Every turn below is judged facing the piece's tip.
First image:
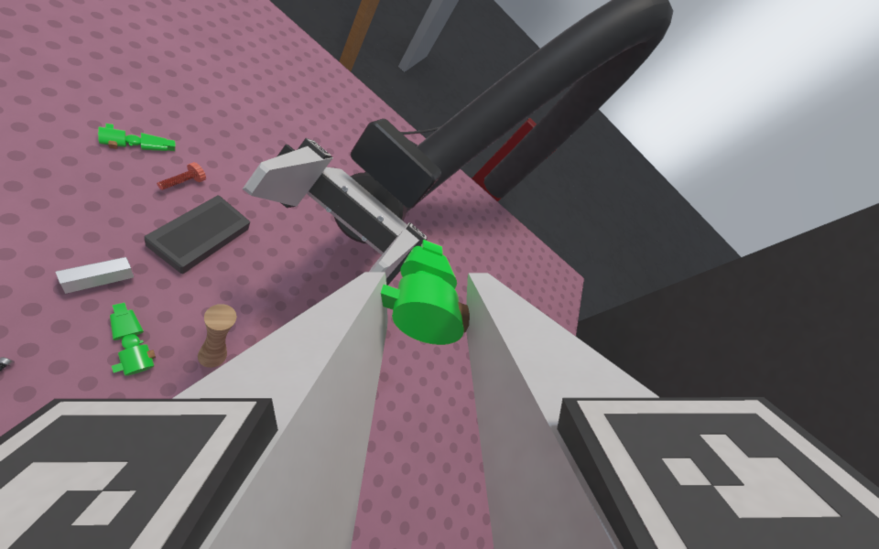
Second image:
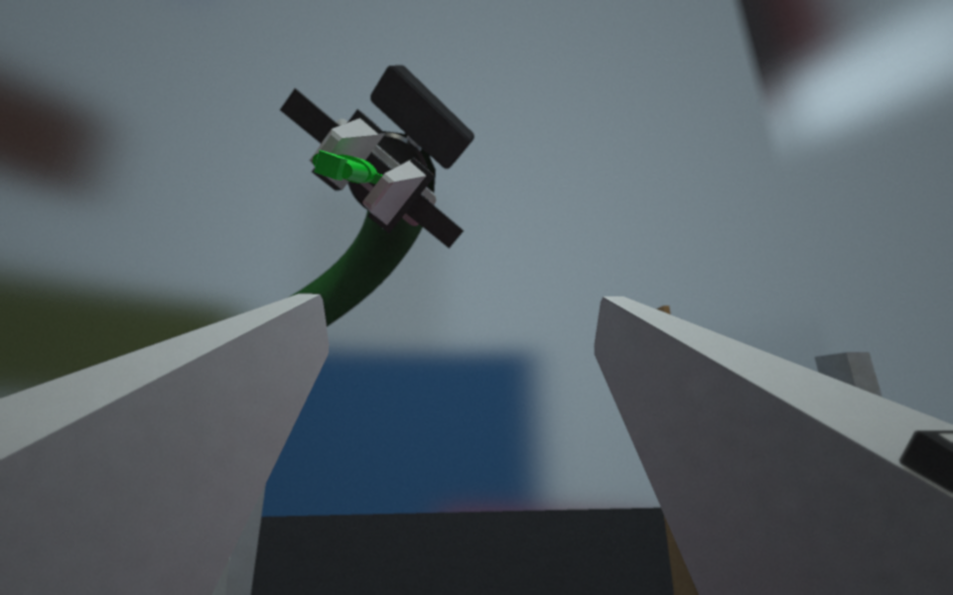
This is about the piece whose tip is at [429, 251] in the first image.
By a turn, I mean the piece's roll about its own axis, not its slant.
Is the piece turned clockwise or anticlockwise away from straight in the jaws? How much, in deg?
Anticlockwise, 21°
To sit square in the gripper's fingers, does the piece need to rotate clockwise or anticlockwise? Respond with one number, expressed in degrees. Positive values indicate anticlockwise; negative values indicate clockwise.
-21
